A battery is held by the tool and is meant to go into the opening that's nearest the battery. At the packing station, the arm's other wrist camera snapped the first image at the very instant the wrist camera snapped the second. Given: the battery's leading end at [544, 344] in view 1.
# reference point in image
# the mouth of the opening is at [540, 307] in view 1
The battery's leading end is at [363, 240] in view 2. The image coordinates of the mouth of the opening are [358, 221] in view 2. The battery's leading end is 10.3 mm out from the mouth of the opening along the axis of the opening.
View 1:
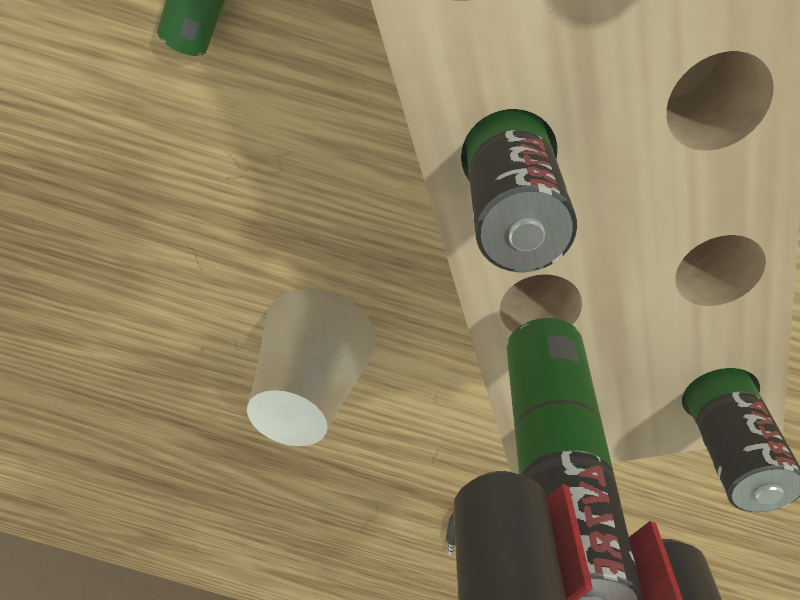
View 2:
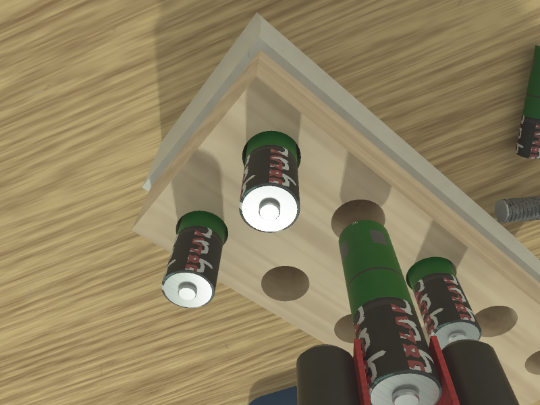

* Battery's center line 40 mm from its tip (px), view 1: [575, 535]
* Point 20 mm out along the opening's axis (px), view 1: [555, 376]
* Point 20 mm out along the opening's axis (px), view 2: [368, 265]
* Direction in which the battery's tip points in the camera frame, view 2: [0.02, -0.52, 0.85]
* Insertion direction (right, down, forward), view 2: [0.02, -0.55, 0.83]
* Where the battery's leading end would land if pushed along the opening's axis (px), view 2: [358, 218]
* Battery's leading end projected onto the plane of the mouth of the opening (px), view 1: [537, 311]
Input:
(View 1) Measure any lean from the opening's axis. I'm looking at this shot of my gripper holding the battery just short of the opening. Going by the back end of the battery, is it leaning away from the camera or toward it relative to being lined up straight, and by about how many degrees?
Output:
Away from the camera, 1.6°
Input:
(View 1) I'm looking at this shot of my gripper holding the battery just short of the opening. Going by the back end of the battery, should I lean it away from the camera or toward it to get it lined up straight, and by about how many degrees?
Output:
Toward the camera, 1.6°
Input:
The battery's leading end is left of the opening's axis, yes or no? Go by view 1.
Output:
Yes
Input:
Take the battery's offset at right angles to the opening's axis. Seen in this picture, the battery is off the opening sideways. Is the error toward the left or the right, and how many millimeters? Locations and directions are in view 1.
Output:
Toward the left, 0.8 mm
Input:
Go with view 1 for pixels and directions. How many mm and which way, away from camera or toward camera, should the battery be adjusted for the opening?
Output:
0.7 mm toward the camera.
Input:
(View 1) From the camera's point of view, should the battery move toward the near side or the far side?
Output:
Toward the near side.
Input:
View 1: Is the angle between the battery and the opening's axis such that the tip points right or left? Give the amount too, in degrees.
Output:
Right, 1.8°
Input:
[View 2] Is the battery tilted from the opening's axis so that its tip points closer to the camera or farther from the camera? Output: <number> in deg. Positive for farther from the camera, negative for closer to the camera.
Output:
+2.3
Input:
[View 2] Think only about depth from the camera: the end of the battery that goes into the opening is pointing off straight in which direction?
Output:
Away from the camera
